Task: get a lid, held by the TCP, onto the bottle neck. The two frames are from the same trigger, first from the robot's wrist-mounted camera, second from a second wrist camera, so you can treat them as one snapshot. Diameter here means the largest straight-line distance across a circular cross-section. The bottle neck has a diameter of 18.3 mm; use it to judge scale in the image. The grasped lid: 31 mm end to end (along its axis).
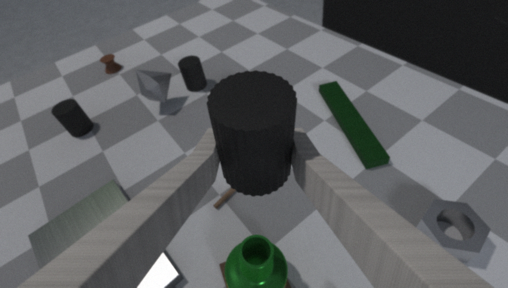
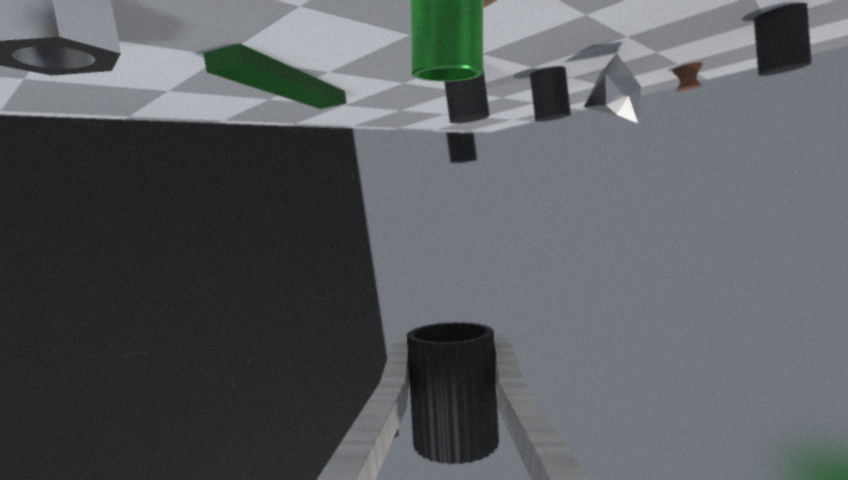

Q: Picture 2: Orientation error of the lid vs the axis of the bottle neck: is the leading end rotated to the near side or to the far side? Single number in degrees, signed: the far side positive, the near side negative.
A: 4

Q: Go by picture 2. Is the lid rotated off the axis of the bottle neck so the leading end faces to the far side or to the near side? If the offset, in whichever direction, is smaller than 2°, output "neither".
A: far side

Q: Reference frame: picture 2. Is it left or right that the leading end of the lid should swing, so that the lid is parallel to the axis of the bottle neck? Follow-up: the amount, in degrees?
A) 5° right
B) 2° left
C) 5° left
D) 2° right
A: D

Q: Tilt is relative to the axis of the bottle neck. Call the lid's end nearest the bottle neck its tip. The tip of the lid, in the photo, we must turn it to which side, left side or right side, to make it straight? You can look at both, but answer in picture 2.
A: right
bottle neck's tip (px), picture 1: [256, 250]
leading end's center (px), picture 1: [256, 166]
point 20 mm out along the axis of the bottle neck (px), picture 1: [256, 232]
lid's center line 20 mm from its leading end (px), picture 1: [253, 126]
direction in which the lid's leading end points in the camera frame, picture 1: [0.04, 0.64, 0.77]
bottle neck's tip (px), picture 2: [447, 74]
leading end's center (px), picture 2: [450, 332]
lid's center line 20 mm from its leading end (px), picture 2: [453, 403]
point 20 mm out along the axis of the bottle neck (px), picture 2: [448, 154]
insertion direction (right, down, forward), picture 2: [-0.02, -0.99, -0.14]
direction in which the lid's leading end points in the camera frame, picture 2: [-0.06, -1.00, -0.06]
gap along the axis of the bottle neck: 68.2 mm
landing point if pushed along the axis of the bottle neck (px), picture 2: [447, 74]
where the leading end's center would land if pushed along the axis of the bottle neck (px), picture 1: [256, 250]
